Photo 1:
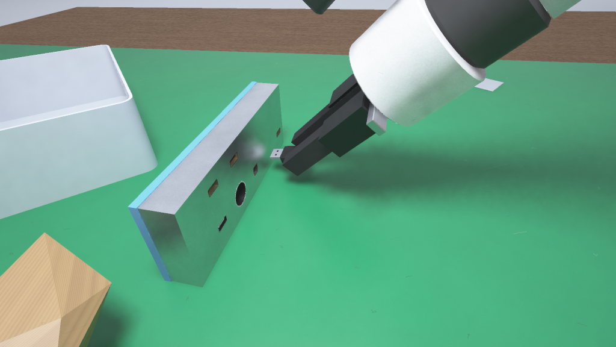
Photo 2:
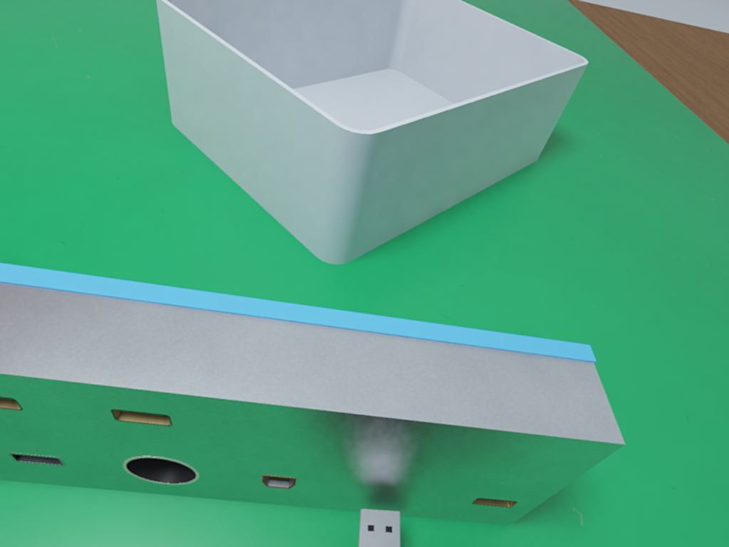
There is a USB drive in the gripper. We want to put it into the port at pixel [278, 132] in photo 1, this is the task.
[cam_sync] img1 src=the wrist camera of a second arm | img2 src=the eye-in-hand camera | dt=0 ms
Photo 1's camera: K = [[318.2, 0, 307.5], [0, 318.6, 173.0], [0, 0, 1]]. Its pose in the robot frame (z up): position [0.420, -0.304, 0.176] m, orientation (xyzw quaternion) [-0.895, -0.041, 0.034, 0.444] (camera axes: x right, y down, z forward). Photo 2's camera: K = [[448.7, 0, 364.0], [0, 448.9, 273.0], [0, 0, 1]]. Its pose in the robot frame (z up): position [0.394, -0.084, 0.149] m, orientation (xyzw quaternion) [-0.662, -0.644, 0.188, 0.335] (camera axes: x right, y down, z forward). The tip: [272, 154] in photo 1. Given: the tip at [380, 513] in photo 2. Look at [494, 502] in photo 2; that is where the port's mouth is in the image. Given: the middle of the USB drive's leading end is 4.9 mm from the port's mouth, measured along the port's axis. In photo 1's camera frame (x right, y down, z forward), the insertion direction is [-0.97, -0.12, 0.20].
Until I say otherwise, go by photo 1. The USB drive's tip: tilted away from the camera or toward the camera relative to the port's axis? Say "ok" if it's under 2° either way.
Away
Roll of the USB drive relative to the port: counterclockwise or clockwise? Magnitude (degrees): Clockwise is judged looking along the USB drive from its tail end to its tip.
10° counterclockwise
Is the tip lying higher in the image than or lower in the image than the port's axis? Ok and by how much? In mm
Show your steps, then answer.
Tip at [272, 154], port at [278, 132]
Gap along the axis ≈ 4.9 mm
Pushed straight in, it lands at [267, 154]
Its miss has a component of 22.5 px down in the image
Scale that way ≈ 0.97 px/mm
Offset = 22.5 / 0.97 = 23.2 mm
So: 23.2 mm lower
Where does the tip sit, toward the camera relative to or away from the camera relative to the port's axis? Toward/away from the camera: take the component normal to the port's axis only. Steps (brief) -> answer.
Photo 1: tip at [272, 154], port at [278, 132]
Photo 2: tip at [380, 513], port at [494, 502]
Let g be the gap along the axis, d the offset away from photo 1's camera, and s the offset downward in photo 1
s ≈ 23.1 mm
In photo 1 it looks -4.0 mm out along the axis: 0.95 g + 0.3 d - 0.01 s = -4.0
In photo 2 it looks -34.5 mm across the axis (right is positive): 0.53 d - 0.85 s = -34.5
Solving: g = 4.9 mm, d = -28.0 mm
So: Toward
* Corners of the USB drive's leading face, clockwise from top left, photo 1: [273, 148], [275, 152], [271, 160], [269, 157]
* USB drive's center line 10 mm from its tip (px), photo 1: [281, 154]
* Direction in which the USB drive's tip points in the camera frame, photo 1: [-0.93, -0.01, 0.36]
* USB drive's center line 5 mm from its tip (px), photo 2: [379, 530]
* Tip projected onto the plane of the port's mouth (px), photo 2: [380, 496]
